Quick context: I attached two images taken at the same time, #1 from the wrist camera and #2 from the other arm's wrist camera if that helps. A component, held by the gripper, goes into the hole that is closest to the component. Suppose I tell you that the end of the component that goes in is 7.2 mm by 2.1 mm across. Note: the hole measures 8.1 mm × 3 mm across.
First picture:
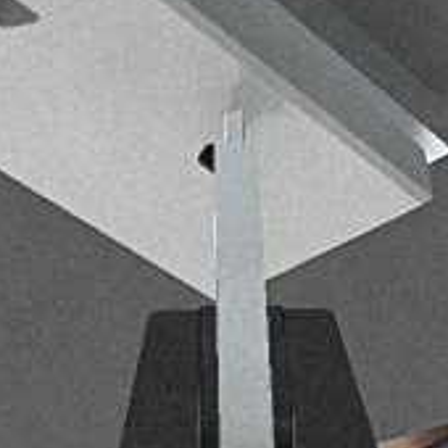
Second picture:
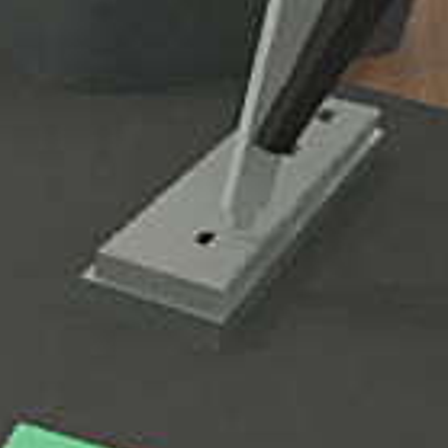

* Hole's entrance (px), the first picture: (225, 166)
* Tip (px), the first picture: (233, 130)
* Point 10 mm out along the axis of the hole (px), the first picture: (228, 240)
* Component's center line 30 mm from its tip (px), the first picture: (242, 388)
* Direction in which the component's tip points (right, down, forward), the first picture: [0.00, -0.69, 0.72]
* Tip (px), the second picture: (238, 228)
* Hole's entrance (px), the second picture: (205, 237)
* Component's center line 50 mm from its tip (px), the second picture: (288, 33)
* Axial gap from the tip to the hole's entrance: 2.0 mm
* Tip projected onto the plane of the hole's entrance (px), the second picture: (236, 235)
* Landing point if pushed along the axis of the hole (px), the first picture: (233, 116)
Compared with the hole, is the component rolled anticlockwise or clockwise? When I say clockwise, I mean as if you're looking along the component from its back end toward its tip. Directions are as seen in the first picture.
Clockwise
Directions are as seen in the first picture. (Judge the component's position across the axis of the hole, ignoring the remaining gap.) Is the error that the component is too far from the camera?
No
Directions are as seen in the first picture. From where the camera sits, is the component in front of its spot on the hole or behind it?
in front
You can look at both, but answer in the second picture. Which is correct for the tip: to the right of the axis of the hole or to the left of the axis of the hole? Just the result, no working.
Right
